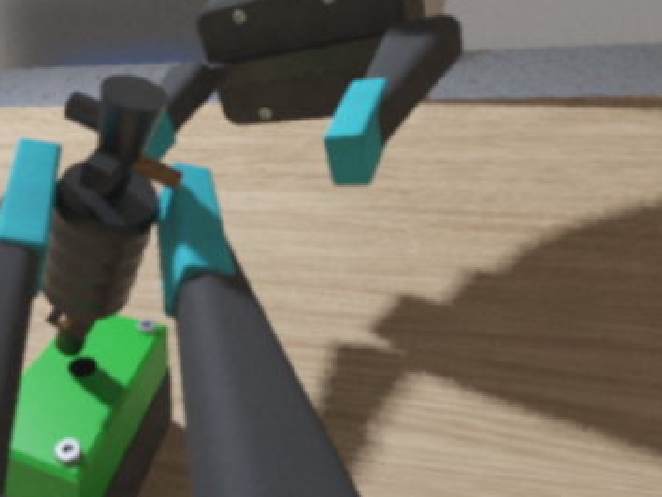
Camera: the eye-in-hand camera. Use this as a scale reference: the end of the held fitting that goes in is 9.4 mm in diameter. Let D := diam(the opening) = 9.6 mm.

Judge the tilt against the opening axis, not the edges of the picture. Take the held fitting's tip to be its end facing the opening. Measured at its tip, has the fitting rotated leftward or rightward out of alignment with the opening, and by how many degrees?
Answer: Leftward, 13°

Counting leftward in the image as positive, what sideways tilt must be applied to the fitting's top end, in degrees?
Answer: 13°

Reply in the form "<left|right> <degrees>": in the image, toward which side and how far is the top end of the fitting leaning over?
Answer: right 13

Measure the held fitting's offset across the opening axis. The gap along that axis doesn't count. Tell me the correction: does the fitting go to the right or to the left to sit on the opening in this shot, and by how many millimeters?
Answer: To the right, 3.1 millimeters

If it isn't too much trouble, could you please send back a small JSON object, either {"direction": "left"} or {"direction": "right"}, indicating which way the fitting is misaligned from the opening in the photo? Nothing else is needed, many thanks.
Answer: {"direction": "left"}

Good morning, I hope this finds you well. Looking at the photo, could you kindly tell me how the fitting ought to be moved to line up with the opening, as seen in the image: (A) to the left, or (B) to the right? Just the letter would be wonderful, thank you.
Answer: B

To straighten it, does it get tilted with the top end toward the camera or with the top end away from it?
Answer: Top away

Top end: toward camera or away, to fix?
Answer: away

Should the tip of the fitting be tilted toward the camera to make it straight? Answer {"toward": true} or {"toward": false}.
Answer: {"toward": true}

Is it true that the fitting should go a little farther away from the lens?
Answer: No

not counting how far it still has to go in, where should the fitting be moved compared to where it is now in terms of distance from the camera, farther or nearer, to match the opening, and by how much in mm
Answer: nearer, 2.2 mm

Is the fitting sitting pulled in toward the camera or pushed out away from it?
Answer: Pushed out away from the camera, 2.2 mm.
